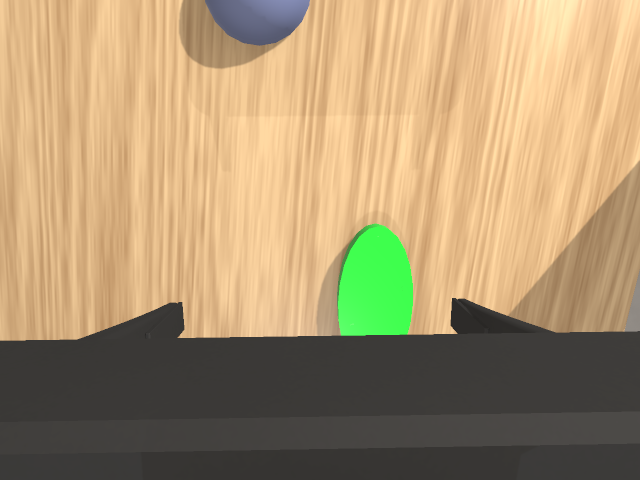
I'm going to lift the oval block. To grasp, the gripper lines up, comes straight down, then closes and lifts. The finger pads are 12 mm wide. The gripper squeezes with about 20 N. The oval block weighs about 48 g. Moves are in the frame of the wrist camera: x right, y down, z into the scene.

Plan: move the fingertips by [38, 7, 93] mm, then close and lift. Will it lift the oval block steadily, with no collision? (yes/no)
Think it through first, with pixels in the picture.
Open fingertips: [293, 298] and [458, 295]
Their height above the table: 10 mm
Way in: clear.
The fingers overlap it by 4 mm from their tips.
Width at the pads: 48 mm
Once gripped, the pads press on it head-on.
Weight: about 48 g
Center of mass: [373, 300], 3 mm horizontally from the middle of where it's gripped
The pads can hold that.
Answer: yes

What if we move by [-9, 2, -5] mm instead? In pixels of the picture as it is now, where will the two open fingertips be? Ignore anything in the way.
[156, 324] and [432, 320]

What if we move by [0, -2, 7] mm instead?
[190, 307] and [445, 304]
